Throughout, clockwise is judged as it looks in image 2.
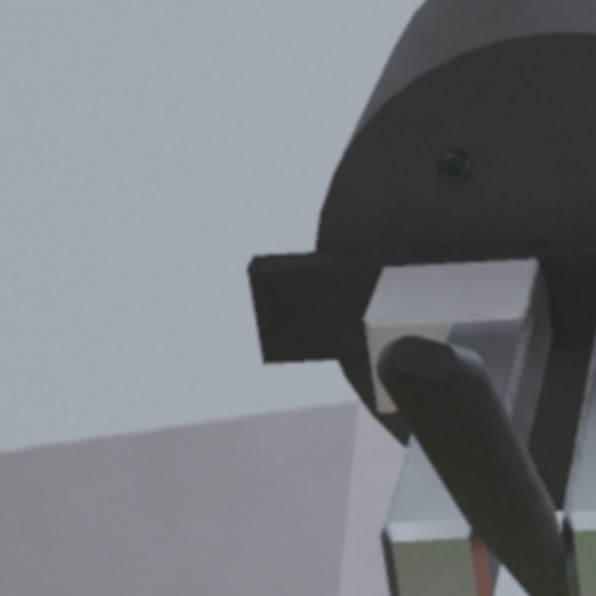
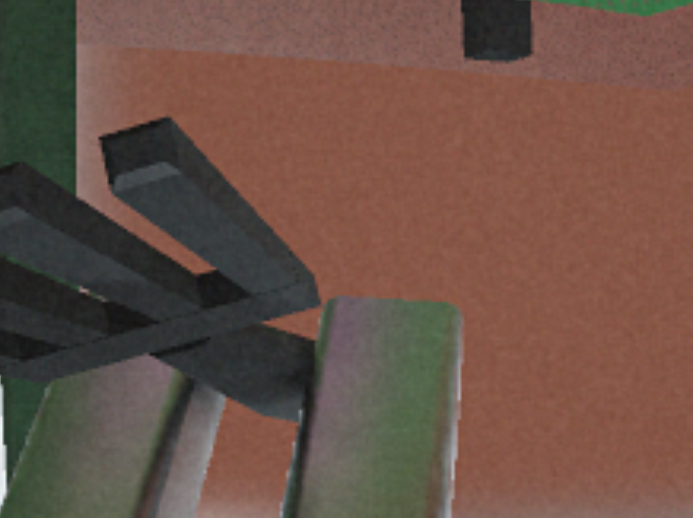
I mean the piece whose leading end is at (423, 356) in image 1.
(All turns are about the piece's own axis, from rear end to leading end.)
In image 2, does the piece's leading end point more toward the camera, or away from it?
Away
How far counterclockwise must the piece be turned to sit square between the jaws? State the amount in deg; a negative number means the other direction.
-19
